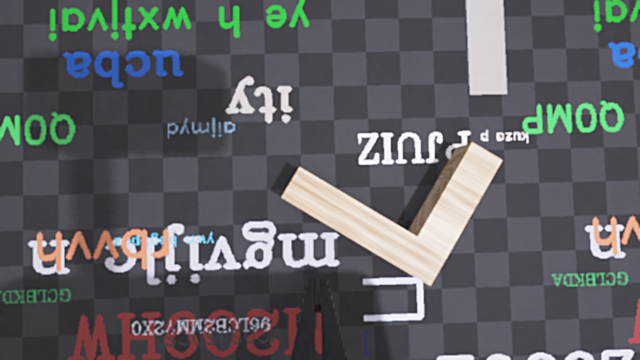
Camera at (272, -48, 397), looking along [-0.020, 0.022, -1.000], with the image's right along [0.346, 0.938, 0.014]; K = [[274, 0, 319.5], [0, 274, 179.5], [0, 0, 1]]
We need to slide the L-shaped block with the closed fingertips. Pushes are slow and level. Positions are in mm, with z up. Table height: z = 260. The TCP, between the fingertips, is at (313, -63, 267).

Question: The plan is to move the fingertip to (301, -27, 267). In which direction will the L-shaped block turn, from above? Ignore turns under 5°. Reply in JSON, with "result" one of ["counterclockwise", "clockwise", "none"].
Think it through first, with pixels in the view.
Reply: The push goes from (317, 280) to (380, 228).
In the view, it goes mostly right.
The center of mass is at (397, 213).
The push's line passes through the center of mass.
Pushing right, through the center of mass, slides it with almost no turn.
Answer: {"result": "none"}
